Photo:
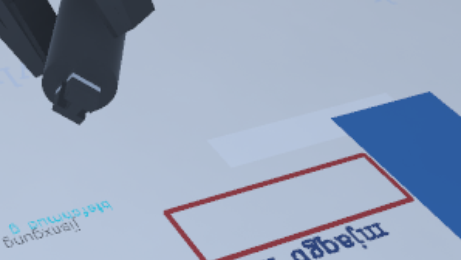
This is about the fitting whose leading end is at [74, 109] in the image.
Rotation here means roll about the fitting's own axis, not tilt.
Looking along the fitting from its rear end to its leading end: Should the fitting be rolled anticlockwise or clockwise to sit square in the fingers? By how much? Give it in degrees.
18° anticlockwise
